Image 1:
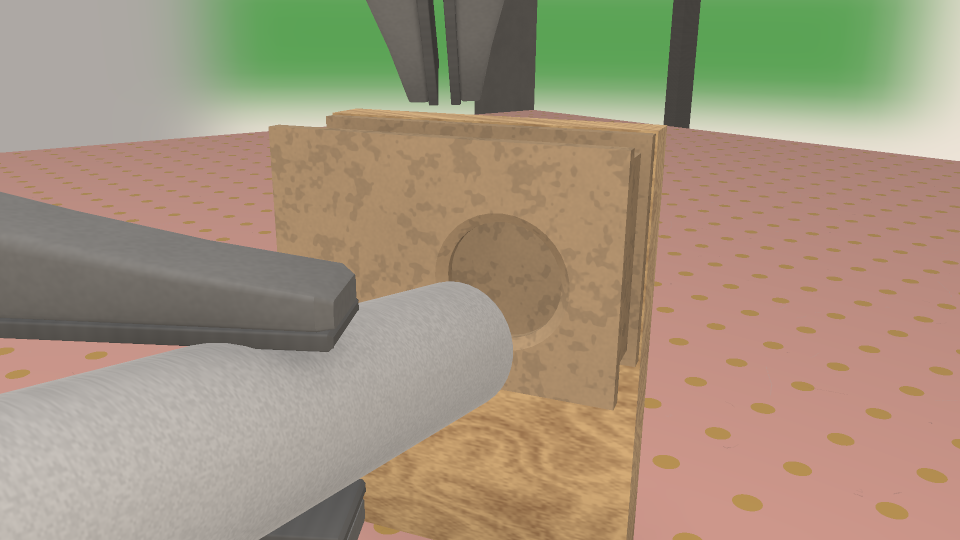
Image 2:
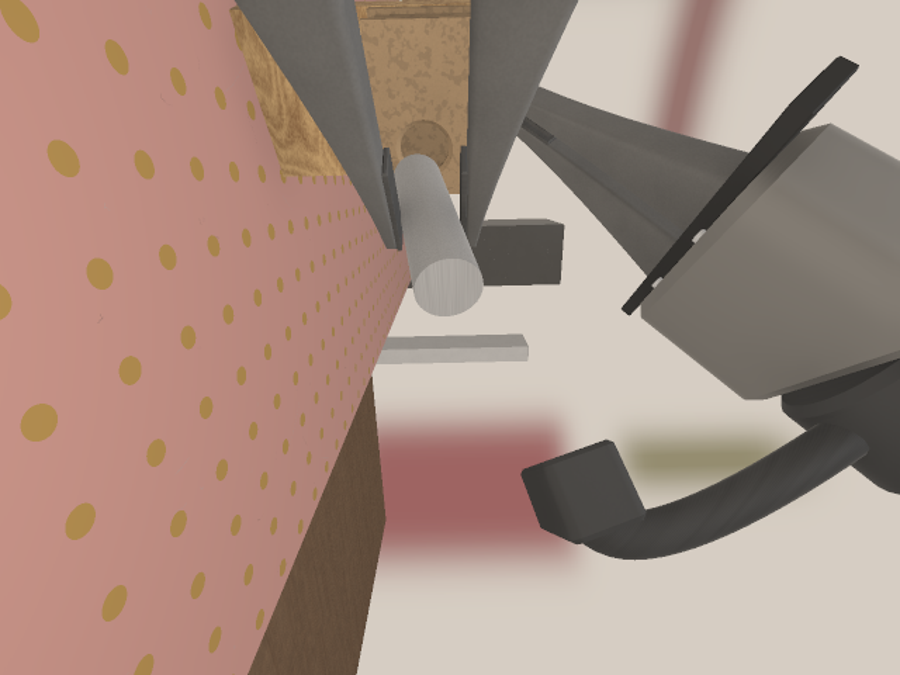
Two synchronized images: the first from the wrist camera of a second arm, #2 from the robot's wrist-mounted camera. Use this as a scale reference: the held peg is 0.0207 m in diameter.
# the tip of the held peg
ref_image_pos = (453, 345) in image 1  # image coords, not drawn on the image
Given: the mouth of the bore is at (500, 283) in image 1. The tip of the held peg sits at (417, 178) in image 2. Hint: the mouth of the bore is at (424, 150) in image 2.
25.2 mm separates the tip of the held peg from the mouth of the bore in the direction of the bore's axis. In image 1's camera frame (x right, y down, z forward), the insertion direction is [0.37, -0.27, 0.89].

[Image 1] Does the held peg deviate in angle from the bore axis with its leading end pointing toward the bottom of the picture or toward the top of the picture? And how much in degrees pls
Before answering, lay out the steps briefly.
Leading end at (453, 345)
50 mm back along its center line: (225, 440)
If it were straight, that would be at (258, 520)
The difference has a component of 68.0 px toward the top of the picture
At about 8.58 px/mm, that's 68.0 / 8.58 = 7.9 mm
Its back end leans asin(7.9 / 50) = 9° that way, so its leading end points toward the bottom of the picture
Answer: 9 deg down

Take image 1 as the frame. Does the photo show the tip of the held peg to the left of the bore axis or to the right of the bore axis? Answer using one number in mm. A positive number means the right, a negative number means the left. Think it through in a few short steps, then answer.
Leading end at (453, 345), bore at (500, 283)
Gap along the axis ≈ 25.2 mm
Pushed straight in, it lands at (507, 297)
Its miss has a component of 7.5 px to the right
Scale that way ≈ 5.02 px/mm
Offset = 7.5 / 5.02 = 1.5 mm
Answer: 1.5

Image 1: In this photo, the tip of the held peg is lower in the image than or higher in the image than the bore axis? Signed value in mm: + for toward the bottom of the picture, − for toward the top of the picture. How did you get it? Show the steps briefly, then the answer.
Leading end at (453, 345), bore at (500, 283)
Gap along the axis ≈ 25.2 mm
Pushed straight in, it lands at (507, 297)
Its miss has a component of 13.0 px toward the bottom of the picture
Scale that way ≈ 5.03 px/mm
Offset = 13.0 / 5.03 = 2.6 mm
Answer: 2.6

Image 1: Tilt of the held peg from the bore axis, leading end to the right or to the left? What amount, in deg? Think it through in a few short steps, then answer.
Leading end at (453, 345)
50 mm back along its center line: (225, 440)
If it were straight, that would be at (258, 520)
The difference has a component of 32.3 px to the left
At about 8.23 px/mm, that's 32.3 / 8.23 = 3.9 mm
Its back end leans asin(3.9 / 50) = 4° that way, so its leading end points to the right
Answer: 4 deg right

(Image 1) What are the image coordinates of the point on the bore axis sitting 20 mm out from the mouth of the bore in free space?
(457, 318)

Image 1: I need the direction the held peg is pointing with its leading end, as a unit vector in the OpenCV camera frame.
[0.44, -0.11, 0.89]

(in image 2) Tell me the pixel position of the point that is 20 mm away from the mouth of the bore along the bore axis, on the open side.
(423, 169)

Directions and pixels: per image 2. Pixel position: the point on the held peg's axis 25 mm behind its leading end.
(424, 203)

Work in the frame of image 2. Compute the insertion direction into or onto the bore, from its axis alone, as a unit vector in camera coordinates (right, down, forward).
[-0.01, -0.74, 0.67]

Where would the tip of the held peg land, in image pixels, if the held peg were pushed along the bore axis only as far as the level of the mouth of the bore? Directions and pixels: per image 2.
(419, 153)

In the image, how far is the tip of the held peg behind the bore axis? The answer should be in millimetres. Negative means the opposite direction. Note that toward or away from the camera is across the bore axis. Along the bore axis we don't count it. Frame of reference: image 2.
1.9

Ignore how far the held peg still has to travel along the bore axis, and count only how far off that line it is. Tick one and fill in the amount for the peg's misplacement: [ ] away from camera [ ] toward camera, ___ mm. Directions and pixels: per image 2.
Away from camera, 1.9 mm
